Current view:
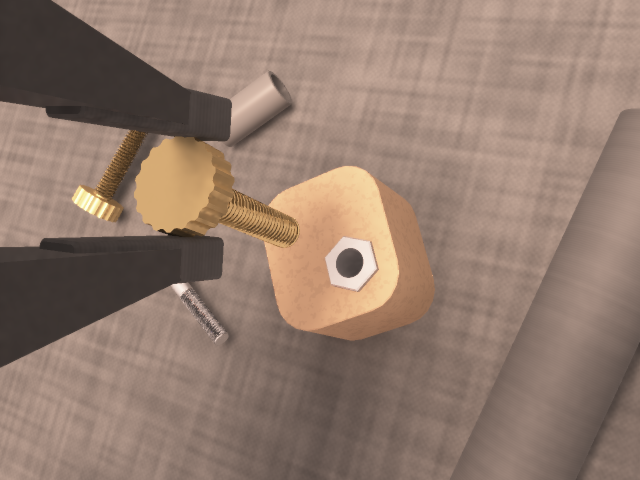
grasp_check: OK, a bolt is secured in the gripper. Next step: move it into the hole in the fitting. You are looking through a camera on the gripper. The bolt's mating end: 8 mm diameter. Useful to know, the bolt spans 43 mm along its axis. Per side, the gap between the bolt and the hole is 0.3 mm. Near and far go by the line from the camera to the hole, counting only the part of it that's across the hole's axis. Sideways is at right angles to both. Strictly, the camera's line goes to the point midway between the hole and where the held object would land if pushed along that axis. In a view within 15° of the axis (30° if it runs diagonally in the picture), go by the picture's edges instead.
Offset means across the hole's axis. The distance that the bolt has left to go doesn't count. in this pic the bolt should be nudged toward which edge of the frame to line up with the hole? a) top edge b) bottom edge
b
